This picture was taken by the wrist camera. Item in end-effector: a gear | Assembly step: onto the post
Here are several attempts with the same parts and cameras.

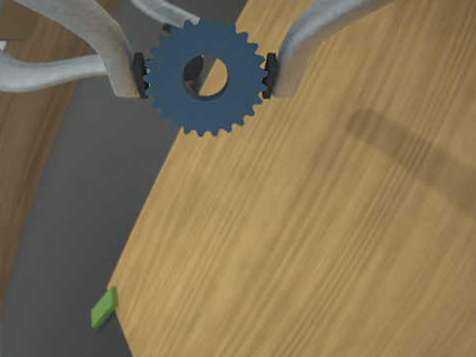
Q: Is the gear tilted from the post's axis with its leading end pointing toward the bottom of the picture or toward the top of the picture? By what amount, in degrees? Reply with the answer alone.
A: 0.1° down
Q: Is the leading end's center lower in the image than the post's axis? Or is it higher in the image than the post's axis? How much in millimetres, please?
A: 2.3 mm lower
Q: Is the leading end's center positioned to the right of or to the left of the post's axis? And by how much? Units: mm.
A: 6.0 mm right
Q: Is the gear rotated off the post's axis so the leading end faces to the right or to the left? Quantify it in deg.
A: 1.7° right
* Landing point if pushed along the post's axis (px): [204, 70]
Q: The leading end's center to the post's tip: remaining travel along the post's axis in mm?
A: Unclear from nearly end-on: probably 9 to 22 mm. A side view would settle it.

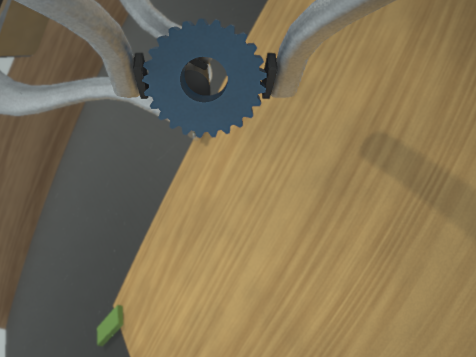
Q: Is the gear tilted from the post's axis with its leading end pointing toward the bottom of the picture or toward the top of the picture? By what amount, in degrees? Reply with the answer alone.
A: 3.5° up
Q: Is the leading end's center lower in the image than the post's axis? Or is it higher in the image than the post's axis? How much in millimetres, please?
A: 4.6 mm higher
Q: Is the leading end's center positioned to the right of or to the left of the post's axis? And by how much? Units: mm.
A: 4.6 mm right
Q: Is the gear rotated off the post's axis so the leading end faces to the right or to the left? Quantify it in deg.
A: 4.2° right
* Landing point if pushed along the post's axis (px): [206, 74]
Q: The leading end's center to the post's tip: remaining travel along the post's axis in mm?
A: Unclear from nearly end-on: probably 0 to 11 mm. A side view would settle it.

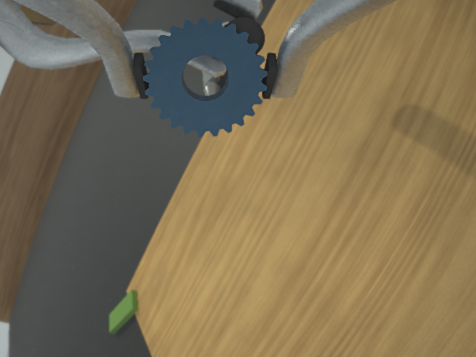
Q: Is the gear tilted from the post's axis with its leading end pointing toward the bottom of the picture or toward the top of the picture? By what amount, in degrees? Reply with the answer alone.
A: 0.9° up
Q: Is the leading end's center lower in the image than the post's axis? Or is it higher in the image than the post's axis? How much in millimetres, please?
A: 10.6 mm lower
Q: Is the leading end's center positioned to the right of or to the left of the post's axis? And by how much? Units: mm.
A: 10.2 mm left
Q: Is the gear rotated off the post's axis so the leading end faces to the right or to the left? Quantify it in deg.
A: 0.1° left
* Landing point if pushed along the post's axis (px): [205, 74]
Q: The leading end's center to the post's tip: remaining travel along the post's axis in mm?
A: Unclear from nearly end-on: probably 0 to 11 mm. A side view would settle it.

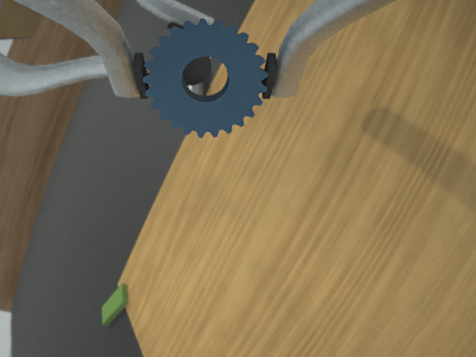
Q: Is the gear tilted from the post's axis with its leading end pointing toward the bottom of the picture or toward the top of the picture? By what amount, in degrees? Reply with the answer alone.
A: 0.0°
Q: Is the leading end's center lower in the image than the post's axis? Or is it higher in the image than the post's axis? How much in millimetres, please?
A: 2.1 mm lower
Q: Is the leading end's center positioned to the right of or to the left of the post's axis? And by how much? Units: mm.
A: 4.3 mm right
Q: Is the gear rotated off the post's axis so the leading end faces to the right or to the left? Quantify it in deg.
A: 0.0°
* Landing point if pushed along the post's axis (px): [205, 73]
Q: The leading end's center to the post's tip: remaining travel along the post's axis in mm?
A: Unclear from nearly end-on: probably 1 to 13 mm. A side view would settle it.

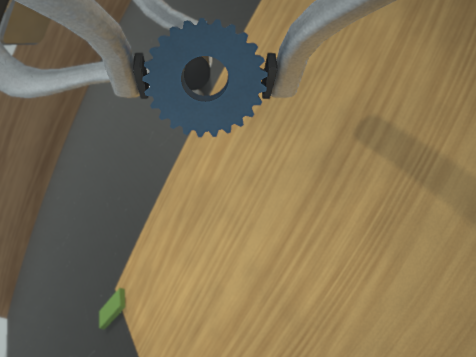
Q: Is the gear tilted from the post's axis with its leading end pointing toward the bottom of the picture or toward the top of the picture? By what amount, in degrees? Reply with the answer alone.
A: 1.1° up
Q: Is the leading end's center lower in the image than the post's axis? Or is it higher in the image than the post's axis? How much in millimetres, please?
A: 0.5 mm higher
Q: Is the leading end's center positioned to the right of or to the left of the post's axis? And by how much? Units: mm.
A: 4.3 mm right
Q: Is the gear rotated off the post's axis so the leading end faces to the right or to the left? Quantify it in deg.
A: 1.7° right
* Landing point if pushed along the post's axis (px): [205, 70]
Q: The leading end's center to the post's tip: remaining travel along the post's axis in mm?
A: Unclear from nearly end-on: probably 9 to 22 mm. A side view would settle it.

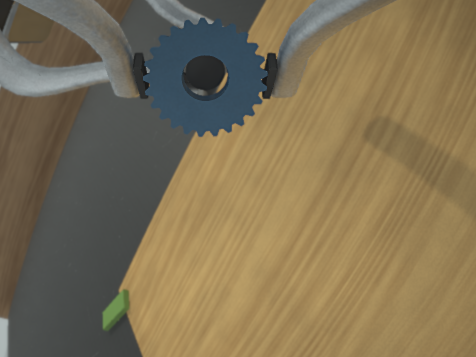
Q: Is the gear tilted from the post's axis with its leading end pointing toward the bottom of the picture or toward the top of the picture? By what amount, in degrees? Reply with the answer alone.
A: 0.0°
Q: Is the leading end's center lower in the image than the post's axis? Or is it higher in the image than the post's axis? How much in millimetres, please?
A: 0.0 mm
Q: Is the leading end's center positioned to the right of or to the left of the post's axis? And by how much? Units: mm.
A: 0.0 mm
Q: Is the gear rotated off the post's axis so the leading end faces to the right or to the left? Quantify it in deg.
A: 0.0°
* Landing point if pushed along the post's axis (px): [205, 71]
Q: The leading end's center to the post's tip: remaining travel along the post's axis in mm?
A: Unclear from nearly end-on: probably 7 to 20 mm. A side view would settle it.

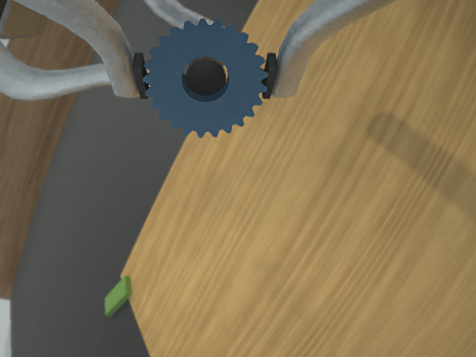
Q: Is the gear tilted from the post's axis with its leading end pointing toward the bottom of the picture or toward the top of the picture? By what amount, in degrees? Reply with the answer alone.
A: 2.0° down
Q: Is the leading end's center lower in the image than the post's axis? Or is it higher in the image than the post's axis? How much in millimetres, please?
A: 2.1 mm higher
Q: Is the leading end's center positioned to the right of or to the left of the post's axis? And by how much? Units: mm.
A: 0.2 mm left
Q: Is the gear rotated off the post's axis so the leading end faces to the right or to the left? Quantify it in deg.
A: 0.1° right
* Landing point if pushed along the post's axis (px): [205, 71]
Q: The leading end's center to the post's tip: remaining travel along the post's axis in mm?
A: Unclear from nearly end-on: probably 3 to 16 mm. A side view would settle it.
